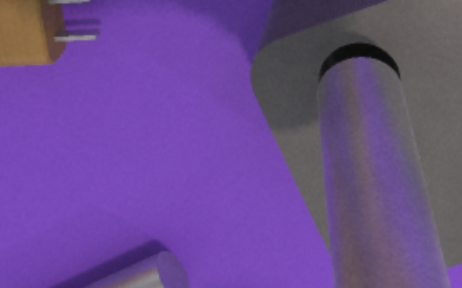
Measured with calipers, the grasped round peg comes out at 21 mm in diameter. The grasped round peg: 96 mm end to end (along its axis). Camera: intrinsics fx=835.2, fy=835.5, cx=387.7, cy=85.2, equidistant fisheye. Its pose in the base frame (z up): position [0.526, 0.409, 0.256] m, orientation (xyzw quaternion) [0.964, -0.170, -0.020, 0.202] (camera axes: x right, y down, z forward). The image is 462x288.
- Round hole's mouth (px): (359, 81)
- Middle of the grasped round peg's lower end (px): (359, 94)
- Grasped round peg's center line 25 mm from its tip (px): (369, 156)
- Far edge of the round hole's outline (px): (359, 118)
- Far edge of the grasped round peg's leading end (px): (358, 129)
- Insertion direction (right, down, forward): [-0.03, -0.40, 0.92]
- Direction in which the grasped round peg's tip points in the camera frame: [-0.12, -0.54, 0.84]
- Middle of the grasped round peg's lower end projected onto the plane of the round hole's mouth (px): (359, 74)
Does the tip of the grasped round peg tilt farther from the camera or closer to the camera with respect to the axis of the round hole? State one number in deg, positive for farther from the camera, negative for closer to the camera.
-9
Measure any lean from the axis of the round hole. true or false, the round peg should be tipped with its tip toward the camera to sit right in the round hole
false
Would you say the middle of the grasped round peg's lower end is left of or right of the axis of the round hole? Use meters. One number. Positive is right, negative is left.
0.000
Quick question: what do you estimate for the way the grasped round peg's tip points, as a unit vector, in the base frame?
[-0.03, 0.18, -0.98]
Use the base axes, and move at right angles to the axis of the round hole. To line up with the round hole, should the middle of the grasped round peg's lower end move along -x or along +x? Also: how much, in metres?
0.001 m -x
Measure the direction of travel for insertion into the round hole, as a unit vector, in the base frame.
[0.00, 0.00, -1.00]
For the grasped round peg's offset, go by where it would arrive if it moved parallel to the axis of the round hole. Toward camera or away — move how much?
2 mm away from the camera.
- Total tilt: 11°
